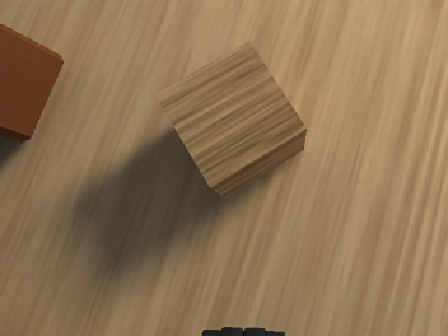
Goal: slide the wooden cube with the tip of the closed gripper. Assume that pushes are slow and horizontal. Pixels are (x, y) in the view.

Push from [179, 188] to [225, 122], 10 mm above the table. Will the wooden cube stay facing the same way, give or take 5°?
No.
